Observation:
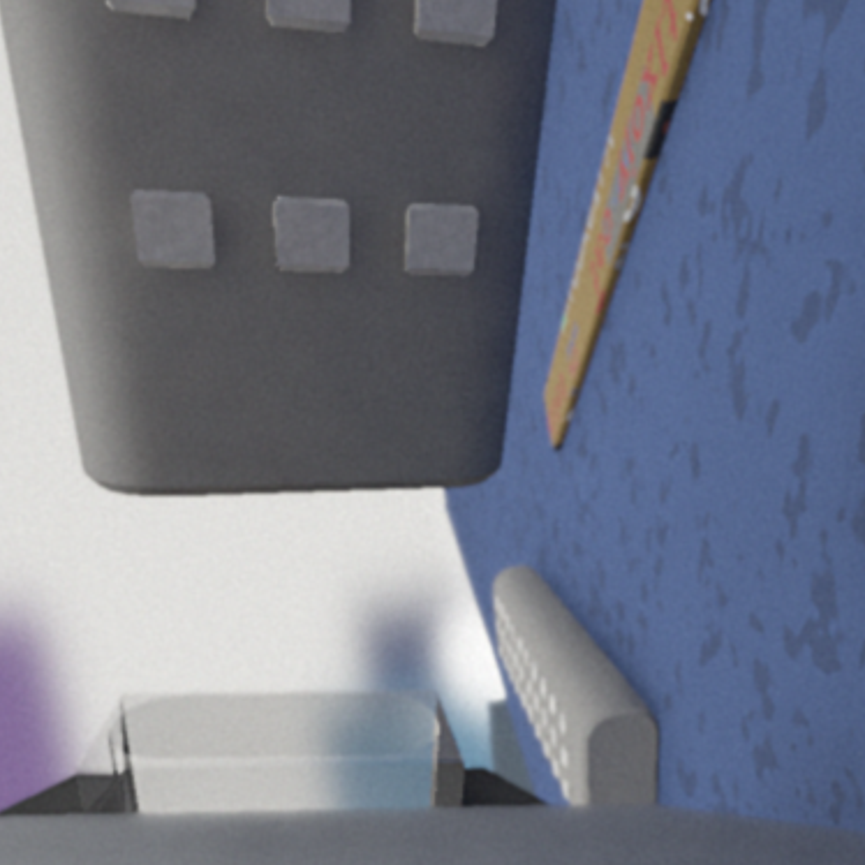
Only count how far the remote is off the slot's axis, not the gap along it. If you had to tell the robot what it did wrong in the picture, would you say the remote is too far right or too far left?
I'd say it's too far right.
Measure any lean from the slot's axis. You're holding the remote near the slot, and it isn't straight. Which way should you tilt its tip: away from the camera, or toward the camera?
toward
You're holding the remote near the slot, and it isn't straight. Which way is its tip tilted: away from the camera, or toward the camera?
away
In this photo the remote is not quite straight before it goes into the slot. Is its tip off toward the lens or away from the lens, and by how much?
Away from the lens, 6°
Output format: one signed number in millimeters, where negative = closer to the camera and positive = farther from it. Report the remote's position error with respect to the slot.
-7
